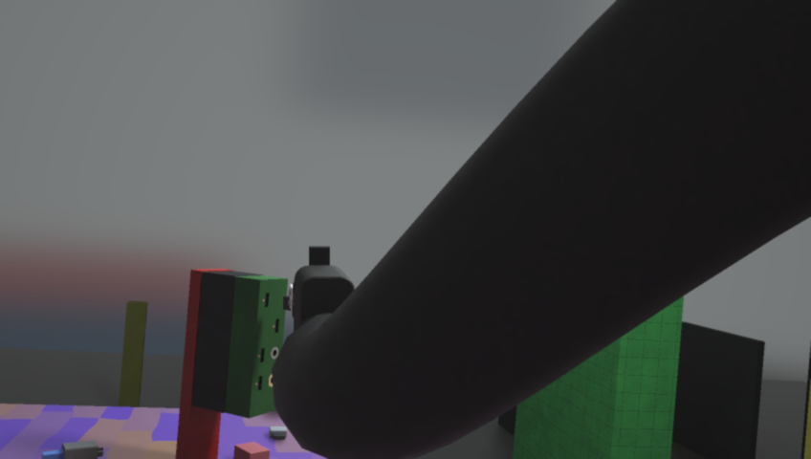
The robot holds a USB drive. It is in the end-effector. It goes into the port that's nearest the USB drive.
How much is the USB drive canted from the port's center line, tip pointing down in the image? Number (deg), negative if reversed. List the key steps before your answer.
Tip at (284, 302)
10 mm back along its center line: (294, 303)
If it were straight, that would be at (294, 303)
The difference has a component of 0.2 px down in the image
At about 1.17 px/mm, that's 0.2 / 1.17 = 0.2 mm
Its tail end leans asin(0.2 / 10) = 1° that way, so its tip points up in the image
Final answer: -1
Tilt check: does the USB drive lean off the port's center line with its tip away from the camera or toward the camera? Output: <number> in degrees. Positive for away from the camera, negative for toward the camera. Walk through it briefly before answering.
If it were straight, the USB drive would be seen about 55° from end-on
It's seen about 55° from end-on
Its tail end leans 55 - 55 = 0°
Final answer: 0
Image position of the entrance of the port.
(266, 300)
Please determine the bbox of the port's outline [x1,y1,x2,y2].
[264, 292, 269, 307]
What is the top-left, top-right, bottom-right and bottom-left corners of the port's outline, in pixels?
(265, 293), (269, 292), (268, 306), (264, 307)
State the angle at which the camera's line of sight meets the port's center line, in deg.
54°
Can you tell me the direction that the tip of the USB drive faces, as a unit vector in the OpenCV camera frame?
[-0.89, -0.09, 0.45]
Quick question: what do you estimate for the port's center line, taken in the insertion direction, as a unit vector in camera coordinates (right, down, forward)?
[-0.89, -0.08, 0.44]
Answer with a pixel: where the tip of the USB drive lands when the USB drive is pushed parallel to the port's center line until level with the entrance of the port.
(266, 299)
